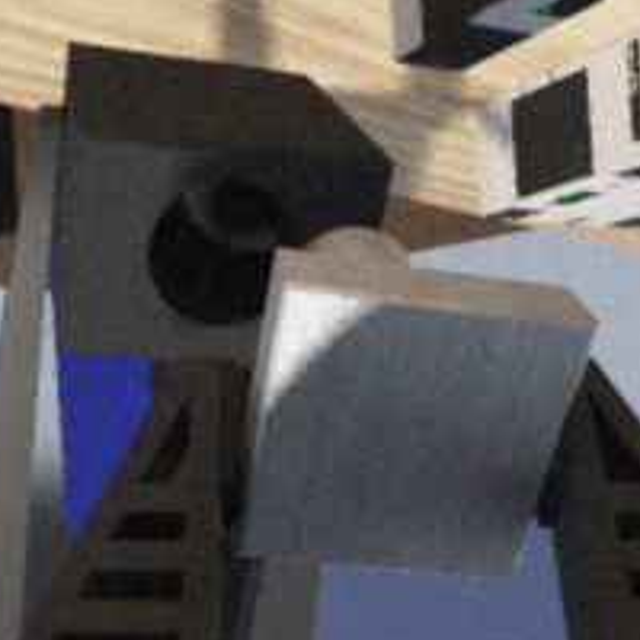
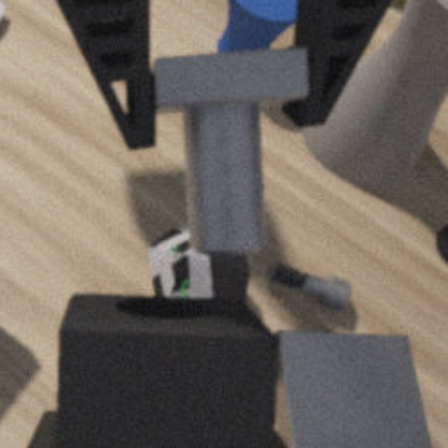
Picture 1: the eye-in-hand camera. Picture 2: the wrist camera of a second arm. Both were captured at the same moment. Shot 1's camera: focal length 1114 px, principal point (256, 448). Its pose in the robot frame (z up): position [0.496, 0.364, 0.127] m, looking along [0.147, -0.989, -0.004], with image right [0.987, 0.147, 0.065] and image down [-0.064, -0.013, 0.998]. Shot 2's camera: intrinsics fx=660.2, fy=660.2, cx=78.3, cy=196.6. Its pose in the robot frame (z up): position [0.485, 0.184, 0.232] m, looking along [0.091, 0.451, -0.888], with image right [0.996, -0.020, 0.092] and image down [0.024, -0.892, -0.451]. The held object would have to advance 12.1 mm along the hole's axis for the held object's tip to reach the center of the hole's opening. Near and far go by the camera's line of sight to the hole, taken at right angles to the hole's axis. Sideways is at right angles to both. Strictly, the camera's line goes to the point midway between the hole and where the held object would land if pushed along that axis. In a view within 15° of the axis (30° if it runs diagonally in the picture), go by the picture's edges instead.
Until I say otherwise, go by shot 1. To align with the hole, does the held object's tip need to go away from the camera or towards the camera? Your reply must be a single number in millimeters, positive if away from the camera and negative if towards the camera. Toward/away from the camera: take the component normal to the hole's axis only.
-6

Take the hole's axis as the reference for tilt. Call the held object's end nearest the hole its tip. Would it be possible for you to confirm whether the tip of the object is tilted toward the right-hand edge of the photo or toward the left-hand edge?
It is tilted toward the right-hand edge.

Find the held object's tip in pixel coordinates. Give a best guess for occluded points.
(349, 287)

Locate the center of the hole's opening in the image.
(224, 255)

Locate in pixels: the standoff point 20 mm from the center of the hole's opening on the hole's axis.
(248, 316)

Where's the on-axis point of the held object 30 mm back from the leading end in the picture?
(392, 402)

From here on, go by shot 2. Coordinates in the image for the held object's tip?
(227, 250)

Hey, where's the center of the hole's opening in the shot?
(161, 308)

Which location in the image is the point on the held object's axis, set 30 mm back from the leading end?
(220, 104)

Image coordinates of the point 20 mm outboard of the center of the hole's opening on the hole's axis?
(165, 211)

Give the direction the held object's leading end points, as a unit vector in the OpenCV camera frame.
[0.07, 1.00, 0.06]

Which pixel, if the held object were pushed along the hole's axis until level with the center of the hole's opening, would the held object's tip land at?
(225, 308)

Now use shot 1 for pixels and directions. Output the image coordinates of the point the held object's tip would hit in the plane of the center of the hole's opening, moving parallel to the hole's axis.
(327, 252)

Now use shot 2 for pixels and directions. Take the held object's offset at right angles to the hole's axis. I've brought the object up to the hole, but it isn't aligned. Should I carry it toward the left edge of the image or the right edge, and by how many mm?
The left edge, 13 mm

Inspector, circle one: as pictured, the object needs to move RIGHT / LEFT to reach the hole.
Left
